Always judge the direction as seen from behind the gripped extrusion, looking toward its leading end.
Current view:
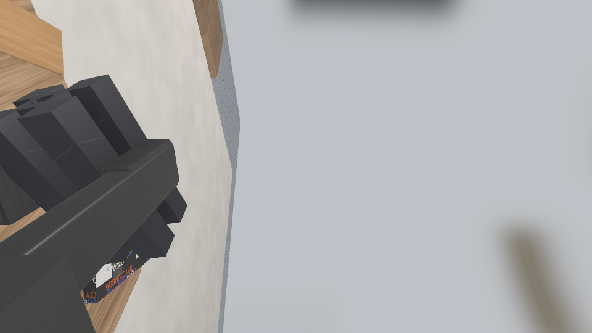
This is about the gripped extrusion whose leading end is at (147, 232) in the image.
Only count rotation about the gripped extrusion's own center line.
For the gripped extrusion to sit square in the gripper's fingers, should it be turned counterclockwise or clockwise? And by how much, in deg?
0°
